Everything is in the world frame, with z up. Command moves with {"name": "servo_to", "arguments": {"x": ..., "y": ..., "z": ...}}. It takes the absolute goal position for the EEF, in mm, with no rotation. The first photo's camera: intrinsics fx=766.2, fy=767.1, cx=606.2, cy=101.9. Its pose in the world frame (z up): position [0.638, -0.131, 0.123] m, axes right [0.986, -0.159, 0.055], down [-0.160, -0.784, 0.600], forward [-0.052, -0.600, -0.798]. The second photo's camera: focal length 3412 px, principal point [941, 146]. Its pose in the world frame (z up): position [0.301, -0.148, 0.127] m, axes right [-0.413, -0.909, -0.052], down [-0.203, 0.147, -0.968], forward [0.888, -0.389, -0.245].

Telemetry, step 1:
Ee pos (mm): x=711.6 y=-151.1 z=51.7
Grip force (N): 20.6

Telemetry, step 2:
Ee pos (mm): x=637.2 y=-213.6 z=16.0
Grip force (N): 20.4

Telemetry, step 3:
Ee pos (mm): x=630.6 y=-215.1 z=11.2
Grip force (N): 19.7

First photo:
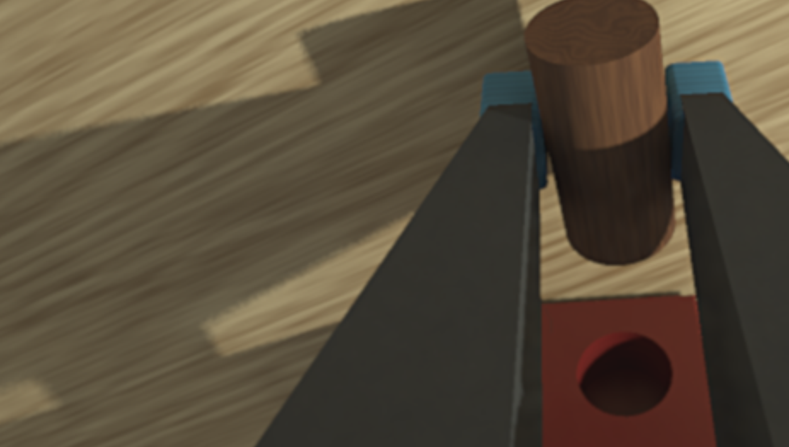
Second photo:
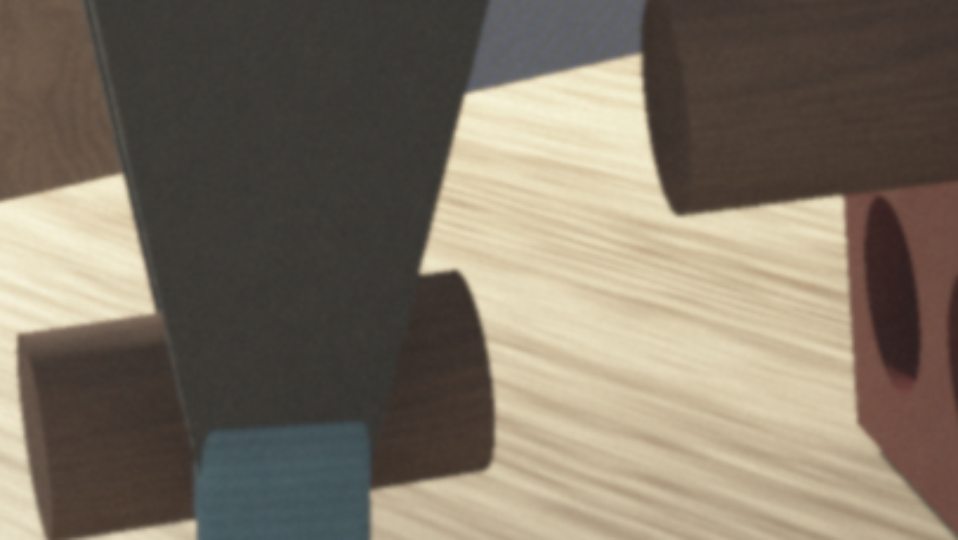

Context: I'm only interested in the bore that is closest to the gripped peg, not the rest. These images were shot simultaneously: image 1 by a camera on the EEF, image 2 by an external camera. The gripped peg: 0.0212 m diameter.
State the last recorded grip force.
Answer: 19.7 N
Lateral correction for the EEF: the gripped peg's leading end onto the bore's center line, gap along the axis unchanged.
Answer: {"name": "servo_to", "arguments": {"x": 630.6, "y": -215.1, "z": 13.0}}
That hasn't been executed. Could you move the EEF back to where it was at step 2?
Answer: {"name": "servo_to", "arguments": {"x": 637.2, "y": -213.6, "z": 16.0}}
